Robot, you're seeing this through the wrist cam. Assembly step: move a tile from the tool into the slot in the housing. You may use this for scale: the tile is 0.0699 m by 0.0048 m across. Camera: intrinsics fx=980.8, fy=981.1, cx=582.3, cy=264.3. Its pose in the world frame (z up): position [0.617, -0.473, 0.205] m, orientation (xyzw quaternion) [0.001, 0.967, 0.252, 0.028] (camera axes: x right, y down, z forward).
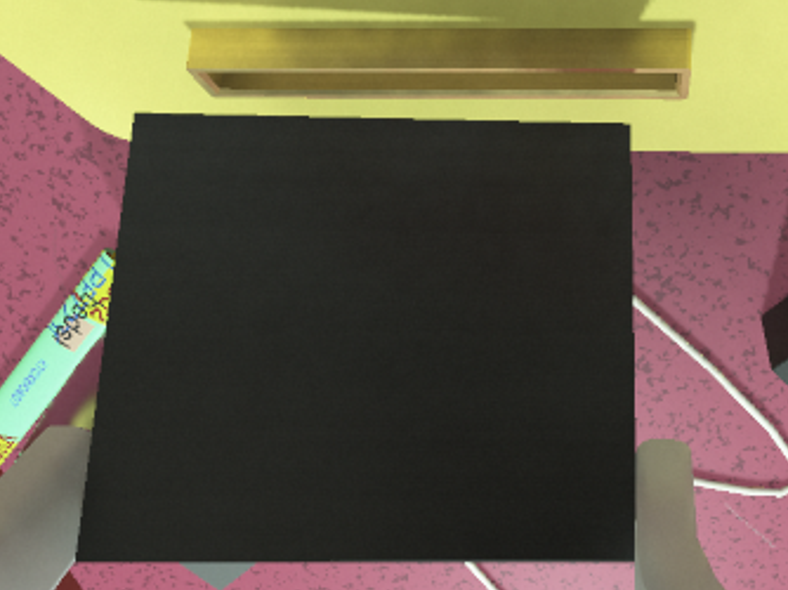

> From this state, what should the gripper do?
Roll the tile 6° counterclockwise, as seen from its back end. Move the tile 7.2 mm right and 4.6 mm farther from the camera. Then slide it straight in.
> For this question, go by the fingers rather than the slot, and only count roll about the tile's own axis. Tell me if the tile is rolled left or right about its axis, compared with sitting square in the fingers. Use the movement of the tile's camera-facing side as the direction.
Right
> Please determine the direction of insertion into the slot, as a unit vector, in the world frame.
[0.00, -0.71, -0.70]
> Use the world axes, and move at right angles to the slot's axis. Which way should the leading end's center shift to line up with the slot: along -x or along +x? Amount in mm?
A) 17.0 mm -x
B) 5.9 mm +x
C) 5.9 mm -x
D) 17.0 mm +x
C
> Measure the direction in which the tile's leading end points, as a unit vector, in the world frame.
[0.03, -0.71, -0.70]
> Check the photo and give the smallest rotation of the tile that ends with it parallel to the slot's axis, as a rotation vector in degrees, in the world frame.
[0, 1, -1]
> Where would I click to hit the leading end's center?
(388, 124)
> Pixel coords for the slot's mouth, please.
(440, 84)
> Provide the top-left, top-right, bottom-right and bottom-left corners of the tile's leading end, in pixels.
(134, 111), (631, 122), (627, 136), (146, 125)
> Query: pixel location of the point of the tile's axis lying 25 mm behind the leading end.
(378, 292)
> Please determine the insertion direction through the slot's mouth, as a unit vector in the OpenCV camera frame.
[0.03, -0.96, 0.27]
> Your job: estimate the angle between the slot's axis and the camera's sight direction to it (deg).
65
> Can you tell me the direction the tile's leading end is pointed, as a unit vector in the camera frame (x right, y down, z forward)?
[0.00, -0.96, 0.27]
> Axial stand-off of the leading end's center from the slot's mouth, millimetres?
9.3 mm
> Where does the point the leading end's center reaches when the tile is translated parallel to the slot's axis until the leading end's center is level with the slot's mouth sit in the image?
(393, 65)
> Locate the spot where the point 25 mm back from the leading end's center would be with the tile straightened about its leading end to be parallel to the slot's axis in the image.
(373, 292)
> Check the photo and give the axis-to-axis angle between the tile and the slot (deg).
2
